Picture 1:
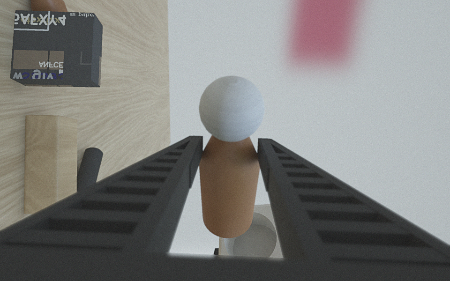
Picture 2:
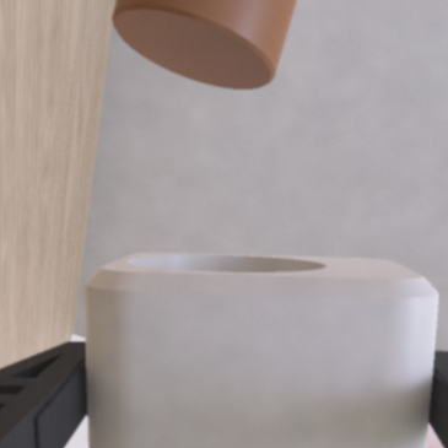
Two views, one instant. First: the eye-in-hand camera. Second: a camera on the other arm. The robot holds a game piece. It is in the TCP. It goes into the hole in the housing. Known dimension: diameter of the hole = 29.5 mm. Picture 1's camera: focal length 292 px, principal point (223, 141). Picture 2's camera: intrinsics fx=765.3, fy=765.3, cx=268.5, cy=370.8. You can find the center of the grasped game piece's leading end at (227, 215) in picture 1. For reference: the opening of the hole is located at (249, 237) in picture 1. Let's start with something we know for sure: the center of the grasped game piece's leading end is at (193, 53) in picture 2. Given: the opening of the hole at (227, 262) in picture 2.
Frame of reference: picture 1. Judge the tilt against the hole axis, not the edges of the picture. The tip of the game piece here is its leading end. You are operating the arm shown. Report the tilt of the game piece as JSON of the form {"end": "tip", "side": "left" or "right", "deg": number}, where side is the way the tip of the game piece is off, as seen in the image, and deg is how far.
{"end": "tip", "side": "left", "deg": 15}
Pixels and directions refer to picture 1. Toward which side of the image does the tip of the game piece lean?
Left
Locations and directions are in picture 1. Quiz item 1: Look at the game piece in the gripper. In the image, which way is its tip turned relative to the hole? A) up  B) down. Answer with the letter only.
B
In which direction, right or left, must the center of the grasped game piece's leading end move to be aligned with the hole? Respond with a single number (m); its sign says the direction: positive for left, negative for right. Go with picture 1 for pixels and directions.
-0.005
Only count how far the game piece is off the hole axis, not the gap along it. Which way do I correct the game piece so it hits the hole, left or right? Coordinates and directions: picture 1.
right
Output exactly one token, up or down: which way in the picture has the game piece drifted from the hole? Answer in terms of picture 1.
up
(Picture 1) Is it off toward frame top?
Yes
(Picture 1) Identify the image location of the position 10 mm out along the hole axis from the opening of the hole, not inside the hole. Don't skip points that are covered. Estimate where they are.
(246, 231)
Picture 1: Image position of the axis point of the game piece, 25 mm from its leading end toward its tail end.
(228, 183)
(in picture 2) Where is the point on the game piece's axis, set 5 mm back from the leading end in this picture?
(203, 19)
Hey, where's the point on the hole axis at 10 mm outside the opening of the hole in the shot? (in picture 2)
(228, 193)
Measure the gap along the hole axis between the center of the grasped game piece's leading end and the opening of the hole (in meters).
0.030
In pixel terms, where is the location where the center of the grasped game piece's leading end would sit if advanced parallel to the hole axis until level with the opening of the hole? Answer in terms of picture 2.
(192, 260)
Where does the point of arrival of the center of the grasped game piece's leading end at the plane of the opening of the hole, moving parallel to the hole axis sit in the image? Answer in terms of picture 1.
(240, 234)
